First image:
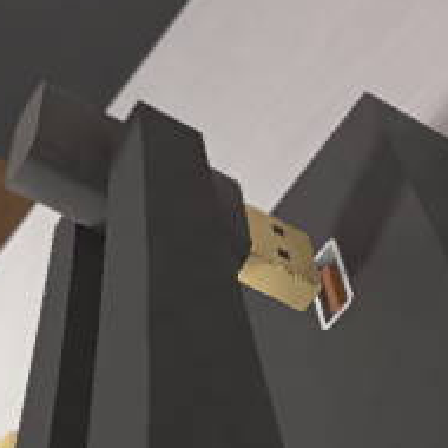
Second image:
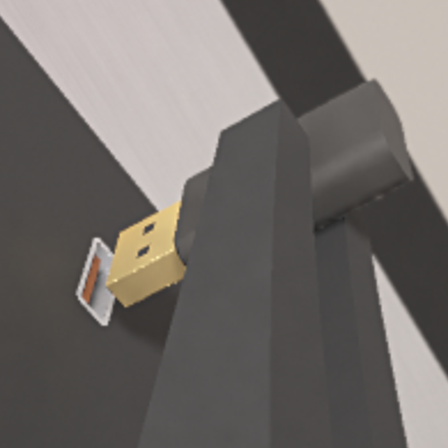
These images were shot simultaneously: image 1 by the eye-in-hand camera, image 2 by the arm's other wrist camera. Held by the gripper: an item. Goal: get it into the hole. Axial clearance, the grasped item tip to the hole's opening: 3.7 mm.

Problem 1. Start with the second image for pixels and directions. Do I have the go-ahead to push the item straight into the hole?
Yes. It's lined up and straight, so slide it straight in.
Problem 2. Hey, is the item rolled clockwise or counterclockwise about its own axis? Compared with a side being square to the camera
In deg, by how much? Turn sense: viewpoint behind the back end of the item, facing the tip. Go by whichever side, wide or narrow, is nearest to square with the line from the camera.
counterclockwise, 27 degrees
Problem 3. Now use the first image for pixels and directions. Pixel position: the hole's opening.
(328, 282)
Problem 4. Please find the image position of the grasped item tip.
(306, 272)
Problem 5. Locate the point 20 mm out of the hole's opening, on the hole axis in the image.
(201, 219)
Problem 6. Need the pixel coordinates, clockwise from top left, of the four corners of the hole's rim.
(331, 242), (349, 299), (326, 325), (310, 267)
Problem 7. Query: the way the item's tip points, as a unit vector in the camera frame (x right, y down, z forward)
[0.86, 0.44, 0.25]
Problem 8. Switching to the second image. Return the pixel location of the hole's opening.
(100, 280)
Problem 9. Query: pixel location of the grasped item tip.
(121, 269)
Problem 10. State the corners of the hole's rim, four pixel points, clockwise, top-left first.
(97, 241), (118, 265), (103, 322), (80, 296)
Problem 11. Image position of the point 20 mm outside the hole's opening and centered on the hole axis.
(222, 215)
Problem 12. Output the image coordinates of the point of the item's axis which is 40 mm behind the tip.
(380, 133)
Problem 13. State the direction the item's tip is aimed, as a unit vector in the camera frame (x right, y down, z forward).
[-0.85, 0.46, 0.25]
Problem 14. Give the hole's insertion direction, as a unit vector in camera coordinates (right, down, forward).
[-0.85, 0.46, 0.25]
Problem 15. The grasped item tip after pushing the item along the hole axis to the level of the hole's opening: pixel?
(100, 281)
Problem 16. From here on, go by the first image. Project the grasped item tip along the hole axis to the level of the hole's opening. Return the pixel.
(329, 283)
